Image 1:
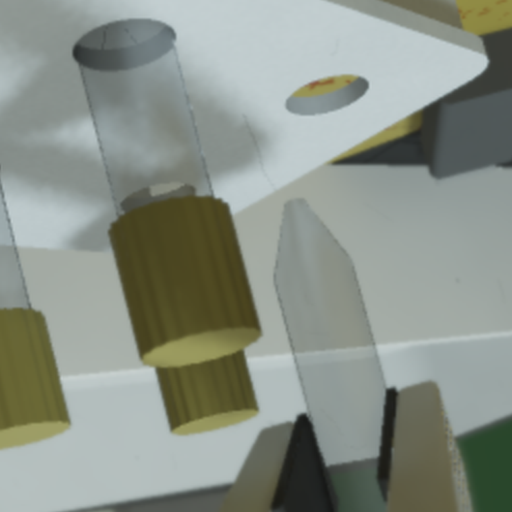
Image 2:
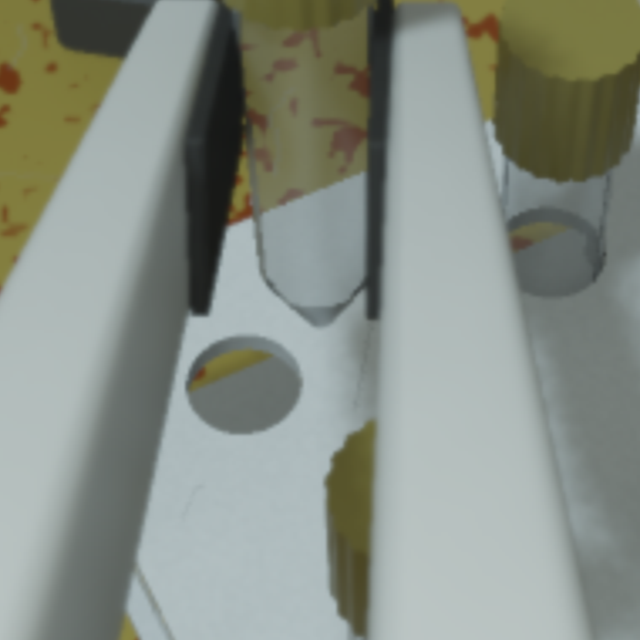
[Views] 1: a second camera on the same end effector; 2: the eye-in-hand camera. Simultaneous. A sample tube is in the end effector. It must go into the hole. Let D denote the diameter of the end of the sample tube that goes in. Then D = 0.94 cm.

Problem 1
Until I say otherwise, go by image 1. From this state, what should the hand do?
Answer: Shift the sample tube 6.8 mm right and 0.8 mm toward the camera. Then push it straight in.
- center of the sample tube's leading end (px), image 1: (294, 202)
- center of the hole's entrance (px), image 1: (327, 95)
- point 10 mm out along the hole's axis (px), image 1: (349, 177)
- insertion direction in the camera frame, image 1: [-0.25, -0.96, 0.08]
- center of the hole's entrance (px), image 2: (244, 383)
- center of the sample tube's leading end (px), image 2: (320, 316)
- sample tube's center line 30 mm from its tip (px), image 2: (307, 79)
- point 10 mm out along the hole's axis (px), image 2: (237, 318)
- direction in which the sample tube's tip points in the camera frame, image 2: [0.02, 0.62, 0.79]
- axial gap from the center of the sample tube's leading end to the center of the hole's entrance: 10.8 mm
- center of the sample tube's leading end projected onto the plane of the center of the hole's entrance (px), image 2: (323, 387)
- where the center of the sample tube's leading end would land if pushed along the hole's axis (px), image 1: (271, 113)
